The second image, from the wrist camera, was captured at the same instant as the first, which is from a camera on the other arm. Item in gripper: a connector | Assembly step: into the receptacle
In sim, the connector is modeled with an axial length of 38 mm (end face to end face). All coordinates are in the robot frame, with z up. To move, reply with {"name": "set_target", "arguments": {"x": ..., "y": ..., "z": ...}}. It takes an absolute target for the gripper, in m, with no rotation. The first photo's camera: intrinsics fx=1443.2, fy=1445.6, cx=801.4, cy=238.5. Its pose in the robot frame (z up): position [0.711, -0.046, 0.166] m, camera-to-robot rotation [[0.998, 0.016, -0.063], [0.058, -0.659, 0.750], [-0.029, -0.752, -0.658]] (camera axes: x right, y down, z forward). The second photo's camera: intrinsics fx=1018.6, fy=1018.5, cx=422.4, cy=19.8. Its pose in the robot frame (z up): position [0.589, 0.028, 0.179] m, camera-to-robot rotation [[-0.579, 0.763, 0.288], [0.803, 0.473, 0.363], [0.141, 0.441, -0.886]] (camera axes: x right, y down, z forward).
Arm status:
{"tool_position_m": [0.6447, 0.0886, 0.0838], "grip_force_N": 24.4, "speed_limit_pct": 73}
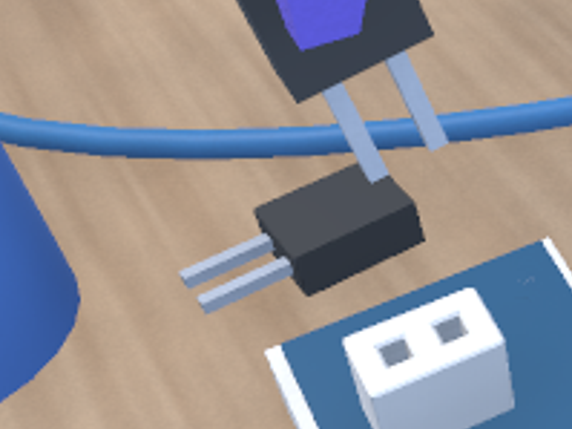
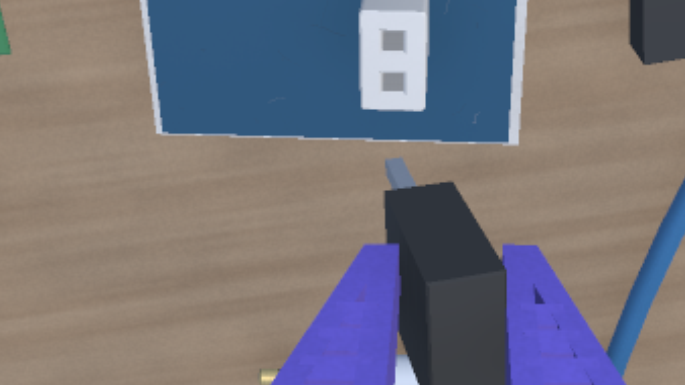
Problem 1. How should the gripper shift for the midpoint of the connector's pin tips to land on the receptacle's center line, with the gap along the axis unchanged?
{"name": "set_target", "arguments": {"x": 0.6432, "y": 0.0848, "z": 0.0834}}
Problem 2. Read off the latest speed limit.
73%
